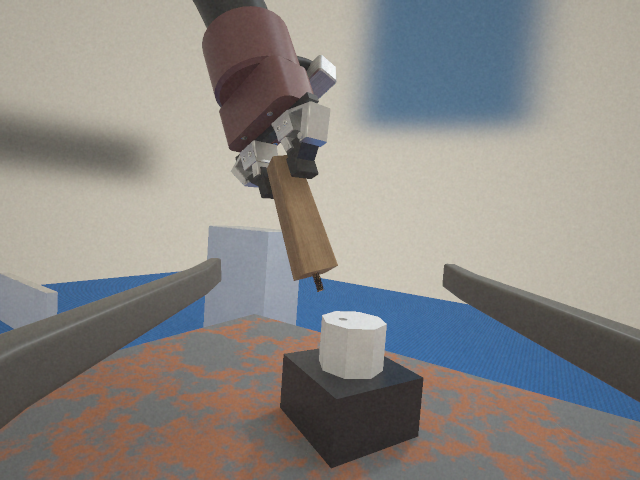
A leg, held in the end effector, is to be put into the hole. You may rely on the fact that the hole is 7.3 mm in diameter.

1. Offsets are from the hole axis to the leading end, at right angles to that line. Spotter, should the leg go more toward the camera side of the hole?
No

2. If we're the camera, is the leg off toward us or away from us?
toward us

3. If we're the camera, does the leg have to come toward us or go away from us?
away from us

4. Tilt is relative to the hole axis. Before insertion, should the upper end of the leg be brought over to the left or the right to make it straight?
right

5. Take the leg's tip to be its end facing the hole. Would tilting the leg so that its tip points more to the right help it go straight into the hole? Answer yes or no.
no

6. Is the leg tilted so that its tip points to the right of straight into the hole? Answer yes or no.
yes

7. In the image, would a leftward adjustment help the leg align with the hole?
No

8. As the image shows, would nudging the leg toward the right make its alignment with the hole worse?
No

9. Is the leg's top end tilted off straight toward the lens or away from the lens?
Away from the lens, 14 degrees.

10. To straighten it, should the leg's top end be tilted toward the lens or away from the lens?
Toward the lens, 14 degrees.

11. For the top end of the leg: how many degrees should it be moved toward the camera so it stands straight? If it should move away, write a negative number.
+14°
